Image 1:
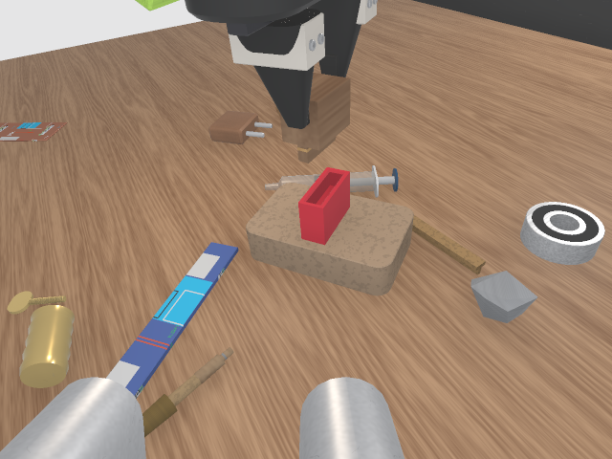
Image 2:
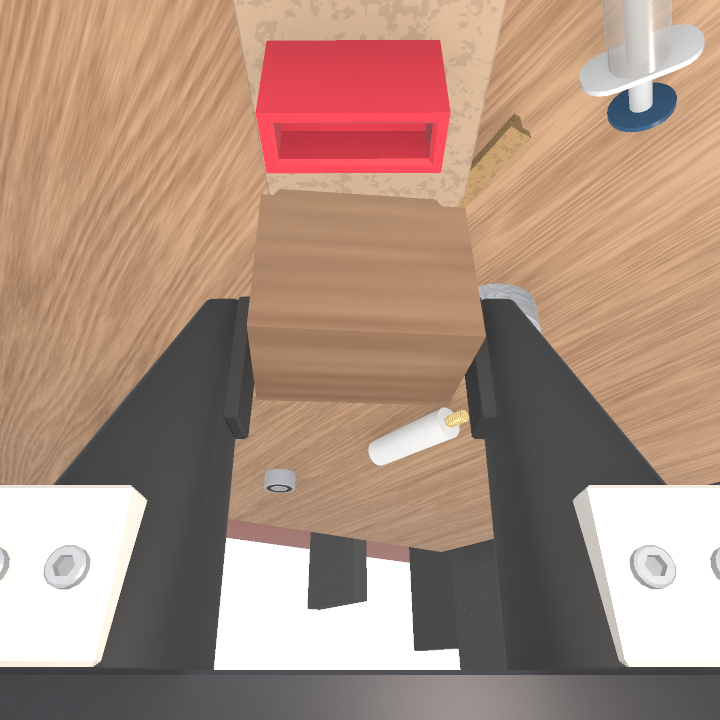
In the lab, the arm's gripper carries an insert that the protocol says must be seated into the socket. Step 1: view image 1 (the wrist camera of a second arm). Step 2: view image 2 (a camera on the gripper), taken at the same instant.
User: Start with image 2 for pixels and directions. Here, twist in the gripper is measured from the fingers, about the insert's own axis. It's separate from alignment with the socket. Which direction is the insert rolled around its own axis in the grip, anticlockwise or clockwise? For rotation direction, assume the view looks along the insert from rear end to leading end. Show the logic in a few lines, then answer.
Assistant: Across its leading end, its midline runs from (279, 200) to (432, 210)
Square in the fingers, that would run from (280, 206) to (433, 204)
So it's rolled about 6° clockwise
So: Clockwise
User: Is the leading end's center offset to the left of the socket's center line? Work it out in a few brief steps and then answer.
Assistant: Leading end at (357, 205), socket at (353, 144)
Gap along the axis ≈ 22.4 mm
Pushed straight in, it lands at (357, 129)
Its miss has a component of 3.6 px to the right
Scale that way ≈ 4.69 px/mm
Offset = 3.6 / 4.69 = 0.8 mm
So: No
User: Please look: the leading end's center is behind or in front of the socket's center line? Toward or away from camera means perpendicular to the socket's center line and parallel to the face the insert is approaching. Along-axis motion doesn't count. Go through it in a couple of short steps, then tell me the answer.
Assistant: Image 2: leading end at (357, 205), socket at (353, 144)
Image 1: leading end at (317, 150), socket at (325, 186)
Let g be the gap along the axis, d the offset away from image 2's camera, and s the offset to the right in image 2
s ≈ 0.8 mm
In image 2 it looks 10.7 mm out along the axis: 0.61 g + 0.79 d = 10.7
In image 1 it looks 19.9 mm out along the axis: 0.83 g - 0.24 d + 0.5 s = 19.9
Solving: g = 22.4 mm, d = -3.8 mm
So: In front
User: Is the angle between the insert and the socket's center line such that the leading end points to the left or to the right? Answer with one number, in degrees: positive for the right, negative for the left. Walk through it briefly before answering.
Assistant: Leading end at (357, 205)
30 mm back along its center line: (359, 339)
If it were straight, that would be at (357, 338)
The difference has a component of 2.6 px to the right
At about 6.22 px/mm, that's 2.6 / 6.22 = 0.4 mm
Its rear end leans asin(0.4 / 30) = 1° that way, so its leading end points to the left
So: -1
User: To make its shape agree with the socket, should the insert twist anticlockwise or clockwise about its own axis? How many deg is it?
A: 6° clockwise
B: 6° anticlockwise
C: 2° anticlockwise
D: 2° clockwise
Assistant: B
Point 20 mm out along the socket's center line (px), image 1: (323, 156)
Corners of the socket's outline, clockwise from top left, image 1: (329, 170), (343, 173), (320, 204), (305, 200)
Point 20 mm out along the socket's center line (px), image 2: (353, 211)
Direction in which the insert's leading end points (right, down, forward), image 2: [-0.02, -0.86, 0.51]
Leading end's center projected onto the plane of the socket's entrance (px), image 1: (319, 184)
